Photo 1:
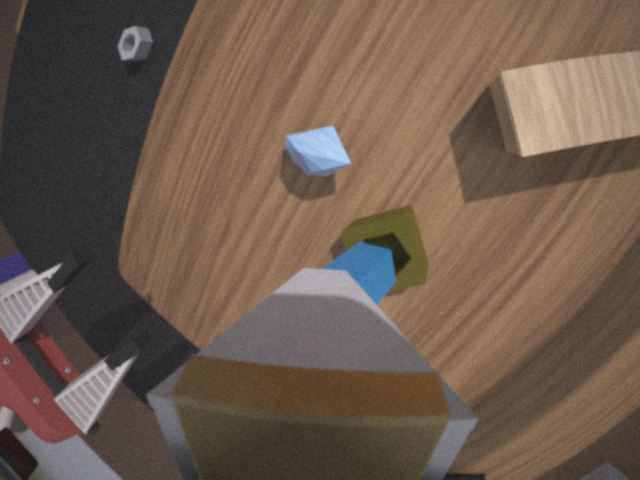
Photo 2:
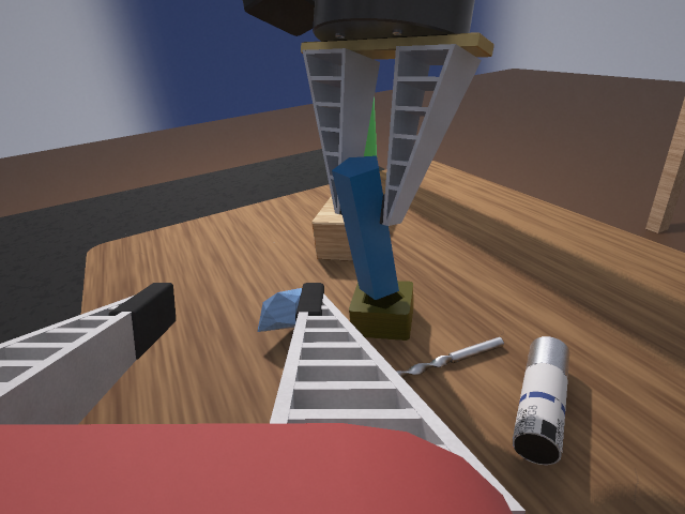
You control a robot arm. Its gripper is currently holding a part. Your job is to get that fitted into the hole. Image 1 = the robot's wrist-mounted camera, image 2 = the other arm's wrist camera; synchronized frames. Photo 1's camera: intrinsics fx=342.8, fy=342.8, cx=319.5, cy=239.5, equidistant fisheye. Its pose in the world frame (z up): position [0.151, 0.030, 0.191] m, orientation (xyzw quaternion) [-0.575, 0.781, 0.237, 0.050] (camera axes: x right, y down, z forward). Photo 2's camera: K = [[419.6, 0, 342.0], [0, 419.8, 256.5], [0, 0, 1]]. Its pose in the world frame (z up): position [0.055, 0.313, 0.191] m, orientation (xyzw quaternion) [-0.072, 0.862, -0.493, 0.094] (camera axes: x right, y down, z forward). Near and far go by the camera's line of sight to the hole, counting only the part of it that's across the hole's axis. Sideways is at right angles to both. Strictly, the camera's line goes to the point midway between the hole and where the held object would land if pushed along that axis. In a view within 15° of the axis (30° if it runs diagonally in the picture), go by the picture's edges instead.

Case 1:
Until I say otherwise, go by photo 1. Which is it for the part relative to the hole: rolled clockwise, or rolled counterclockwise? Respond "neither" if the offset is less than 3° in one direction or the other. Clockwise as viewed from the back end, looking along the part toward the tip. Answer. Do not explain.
clockwise
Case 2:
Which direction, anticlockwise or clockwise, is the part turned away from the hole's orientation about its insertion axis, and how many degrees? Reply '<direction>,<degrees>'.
clockwise,24
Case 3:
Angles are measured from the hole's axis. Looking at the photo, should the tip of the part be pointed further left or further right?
It should be pointed further left.
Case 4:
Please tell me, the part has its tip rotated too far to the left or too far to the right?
Too far to the right.
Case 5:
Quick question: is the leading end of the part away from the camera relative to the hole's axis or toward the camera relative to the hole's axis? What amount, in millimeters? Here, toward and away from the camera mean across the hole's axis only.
2.8 mm away
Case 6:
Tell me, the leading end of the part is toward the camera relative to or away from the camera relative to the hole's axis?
away
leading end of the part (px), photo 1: (372, 267)
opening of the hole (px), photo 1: (383, 257)
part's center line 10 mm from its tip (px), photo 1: (365, 273)
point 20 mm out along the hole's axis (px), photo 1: (376, 272)
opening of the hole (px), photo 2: (382, 295)
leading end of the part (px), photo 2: (380, 285)
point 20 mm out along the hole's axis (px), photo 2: (380, 271)
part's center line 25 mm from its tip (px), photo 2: (374, 255)
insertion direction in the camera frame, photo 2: [0.09, 0.86, 0.50]
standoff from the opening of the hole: 11.2 mm
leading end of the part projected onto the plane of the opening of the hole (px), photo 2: (381, 299)
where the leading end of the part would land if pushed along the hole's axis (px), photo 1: (376, 259)
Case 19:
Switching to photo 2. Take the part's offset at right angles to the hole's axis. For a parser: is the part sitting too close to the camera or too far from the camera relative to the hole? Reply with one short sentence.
It is too close to the camera.
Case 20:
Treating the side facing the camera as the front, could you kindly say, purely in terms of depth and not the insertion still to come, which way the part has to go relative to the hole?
Toward the back
